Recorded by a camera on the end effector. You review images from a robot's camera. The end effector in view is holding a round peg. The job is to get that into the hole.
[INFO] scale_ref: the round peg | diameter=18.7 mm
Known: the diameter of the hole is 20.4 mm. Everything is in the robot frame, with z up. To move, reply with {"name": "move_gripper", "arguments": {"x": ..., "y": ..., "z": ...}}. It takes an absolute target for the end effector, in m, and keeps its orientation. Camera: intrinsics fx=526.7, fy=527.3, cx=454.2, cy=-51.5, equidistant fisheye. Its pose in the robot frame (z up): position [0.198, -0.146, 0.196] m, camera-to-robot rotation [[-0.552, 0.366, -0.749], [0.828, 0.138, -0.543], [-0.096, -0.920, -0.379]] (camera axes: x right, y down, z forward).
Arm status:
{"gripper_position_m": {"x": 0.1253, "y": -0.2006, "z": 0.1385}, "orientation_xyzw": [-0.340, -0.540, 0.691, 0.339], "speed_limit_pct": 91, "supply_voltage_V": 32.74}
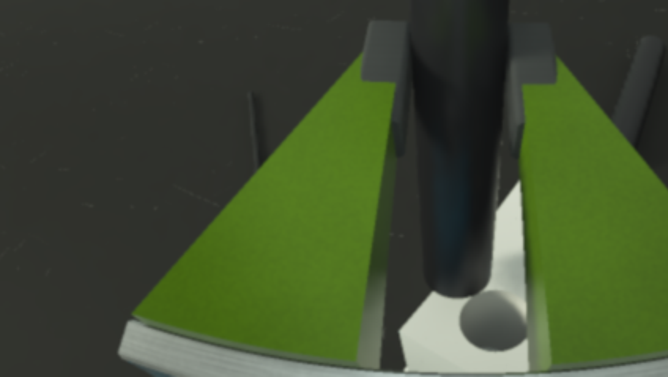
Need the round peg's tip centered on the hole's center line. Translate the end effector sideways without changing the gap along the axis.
{"name": "move_gripper", "arguments": {"x": 0.1287, "y": -0.1857, "z": 0.1367}}
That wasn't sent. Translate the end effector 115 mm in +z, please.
{"name": "move_gripper", "arguments": {"x": 0.1253, "y": -0.2006, "z": 0.2535}}
